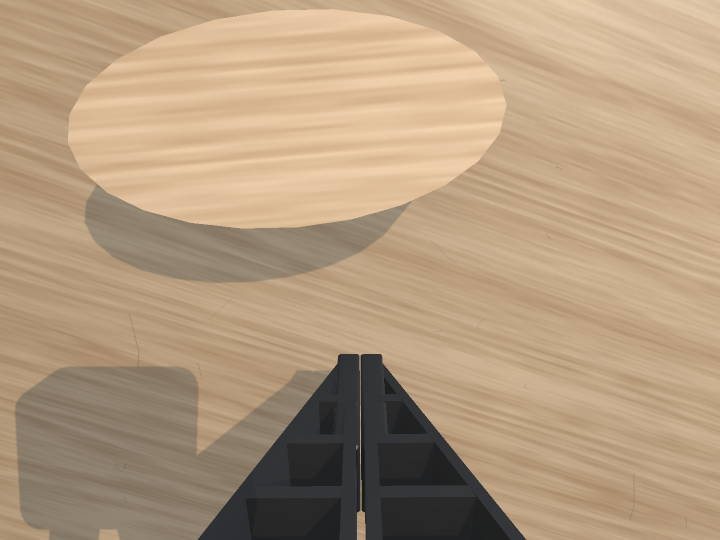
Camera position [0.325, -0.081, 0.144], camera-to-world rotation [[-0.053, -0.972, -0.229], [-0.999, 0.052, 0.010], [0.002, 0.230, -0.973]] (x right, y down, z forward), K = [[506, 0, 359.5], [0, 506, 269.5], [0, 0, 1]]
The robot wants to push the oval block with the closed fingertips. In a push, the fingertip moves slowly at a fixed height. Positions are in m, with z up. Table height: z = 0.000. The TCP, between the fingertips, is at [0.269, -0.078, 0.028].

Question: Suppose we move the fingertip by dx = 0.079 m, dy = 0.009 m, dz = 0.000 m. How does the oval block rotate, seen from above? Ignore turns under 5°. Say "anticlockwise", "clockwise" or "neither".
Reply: anticlockwise
